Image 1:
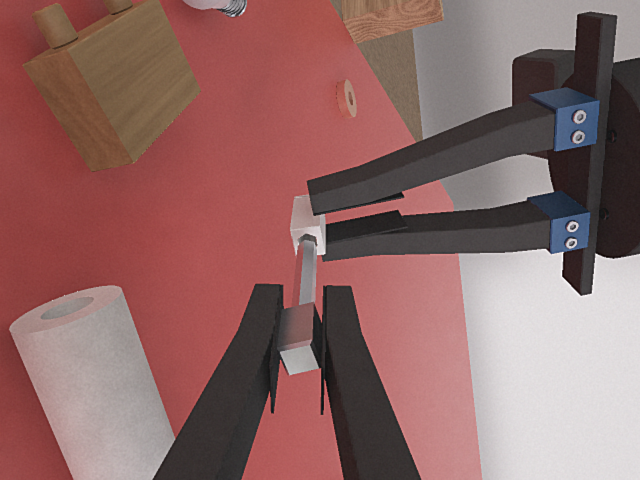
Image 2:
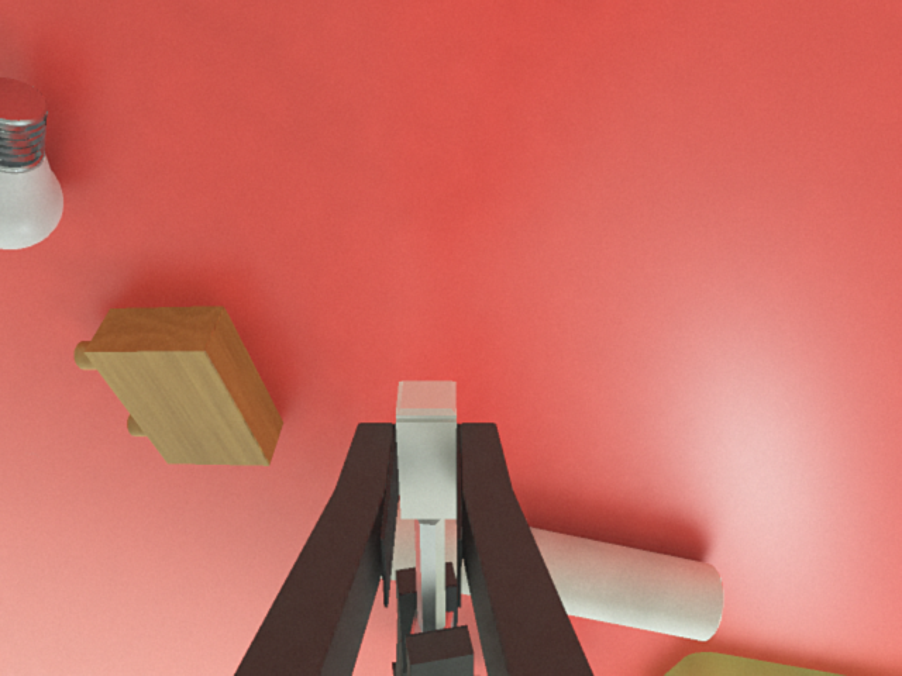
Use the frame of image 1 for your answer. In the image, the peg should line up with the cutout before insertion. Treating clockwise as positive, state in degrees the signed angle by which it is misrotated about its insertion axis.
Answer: -7°
